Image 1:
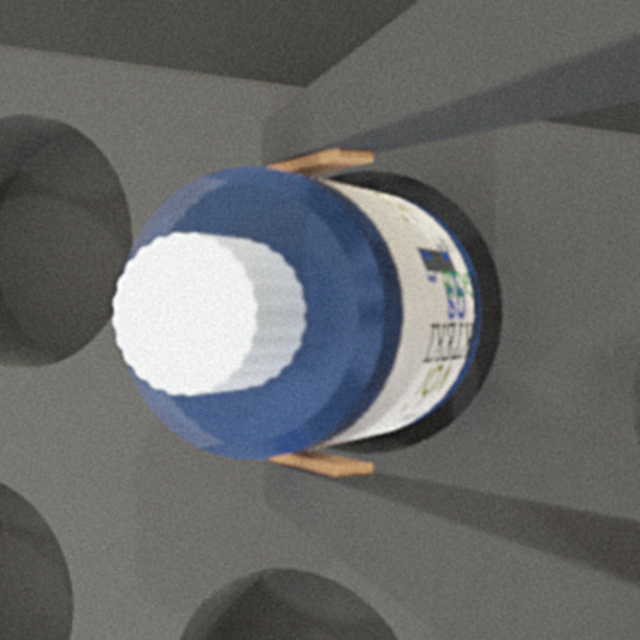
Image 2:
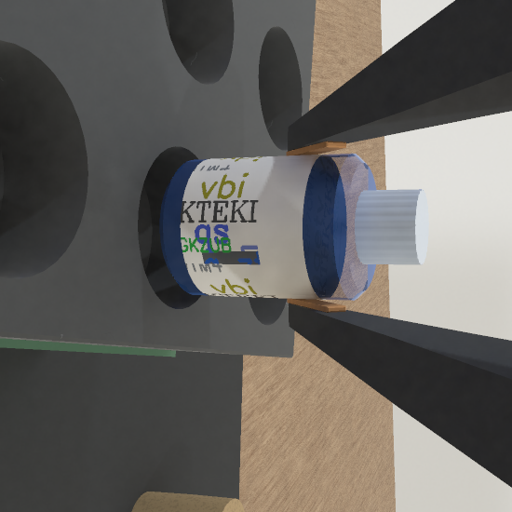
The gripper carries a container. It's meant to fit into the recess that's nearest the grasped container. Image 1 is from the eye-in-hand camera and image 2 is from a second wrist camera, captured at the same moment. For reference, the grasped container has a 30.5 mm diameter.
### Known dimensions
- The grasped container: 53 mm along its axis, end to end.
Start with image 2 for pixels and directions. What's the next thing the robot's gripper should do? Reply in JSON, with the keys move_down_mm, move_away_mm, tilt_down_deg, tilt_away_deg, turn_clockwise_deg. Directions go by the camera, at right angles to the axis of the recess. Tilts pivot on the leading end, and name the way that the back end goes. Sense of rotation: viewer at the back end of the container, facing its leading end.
{"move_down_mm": 0.1, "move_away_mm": 2.2, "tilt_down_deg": 0, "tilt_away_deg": 0, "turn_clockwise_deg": 0}
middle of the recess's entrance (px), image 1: [363, 313]
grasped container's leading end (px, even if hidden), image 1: [371, 314]
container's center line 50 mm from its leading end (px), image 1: [196, 314]
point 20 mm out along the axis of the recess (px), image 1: [306, 313]
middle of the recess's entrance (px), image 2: [182, 228]
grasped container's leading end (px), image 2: [190, 228]
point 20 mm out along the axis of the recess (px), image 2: [261, 228]
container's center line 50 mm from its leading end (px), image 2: [408, 227]
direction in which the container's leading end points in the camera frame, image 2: [-0.93, -0.02, 0.35]
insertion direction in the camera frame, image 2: [-0.94, -0.02, 0.35]
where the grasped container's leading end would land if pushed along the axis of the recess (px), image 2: [177, 228]
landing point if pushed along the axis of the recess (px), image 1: [379, 314]
